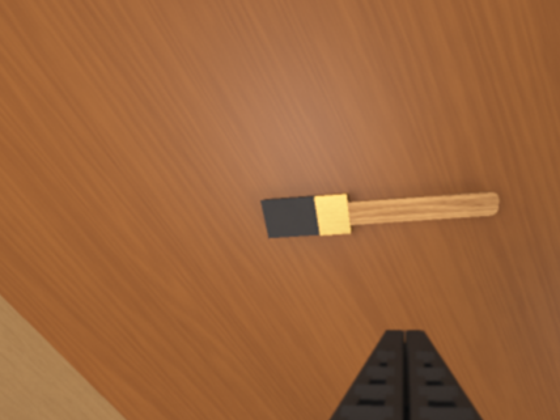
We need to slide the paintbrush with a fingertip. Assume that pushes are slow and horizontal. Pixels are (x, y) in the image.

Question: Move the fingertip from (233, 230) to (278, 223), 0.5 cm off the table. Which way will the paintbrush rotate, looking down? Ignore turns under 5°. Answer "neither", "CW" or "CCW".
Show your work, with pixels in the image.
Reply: In the image, it goes mostly right.
The center of mass is at (364, 211).
The push's line passes through the center of mass.
Pushing right, through the center of mass, slides it with almost no turn.
Answer: neither
